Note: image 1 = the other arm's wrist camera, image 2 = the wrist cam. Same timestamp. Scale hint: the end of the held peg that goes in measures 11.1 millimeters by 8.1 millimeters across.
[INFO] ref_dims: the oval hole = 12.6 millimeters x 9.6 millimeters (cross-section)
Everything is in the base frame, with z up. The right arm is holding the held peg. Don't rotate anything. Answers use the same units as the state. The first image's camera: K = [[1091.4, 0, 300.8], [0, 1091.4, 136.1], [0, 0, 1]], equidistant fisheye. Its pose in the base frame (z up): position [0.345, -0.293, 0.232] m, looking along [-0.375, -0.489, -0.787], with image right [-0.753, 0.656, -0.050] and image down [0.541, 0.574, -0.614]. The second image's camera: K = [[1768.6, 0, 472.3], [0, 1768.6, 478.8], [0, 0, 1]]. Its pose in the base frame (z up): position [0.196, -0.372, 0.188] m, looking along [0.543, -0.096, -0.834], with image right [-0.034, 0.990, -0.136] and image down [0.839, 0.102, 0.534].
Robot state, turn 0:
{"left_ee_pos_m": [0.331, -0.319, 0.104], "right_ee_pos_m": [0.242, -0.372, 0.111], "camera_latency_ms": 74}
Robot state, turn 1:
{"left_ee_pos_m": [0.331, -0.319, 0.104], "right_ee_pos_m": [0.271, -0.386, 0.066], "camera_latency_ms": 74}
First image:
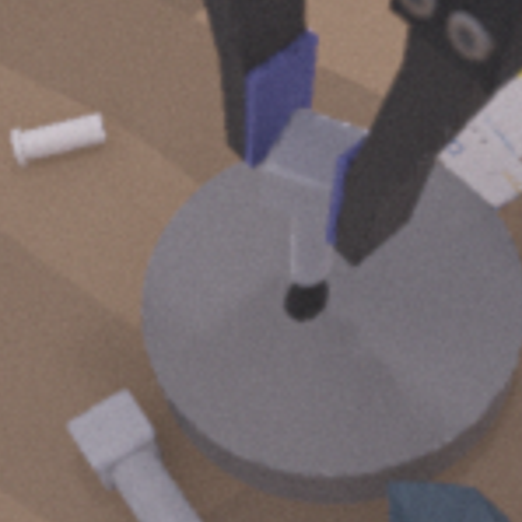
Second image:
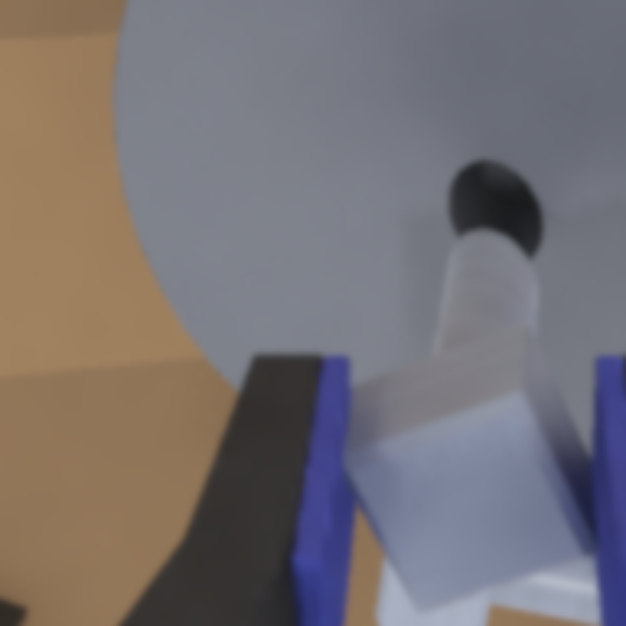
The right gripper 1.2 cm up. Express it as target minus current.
[0.000, 0.000, 0.012]
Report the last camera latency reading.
74 ms
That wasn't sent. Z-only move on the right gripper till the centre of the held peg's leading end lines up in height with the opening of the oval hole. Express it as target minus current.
[0.000, 0.000, -0.016]
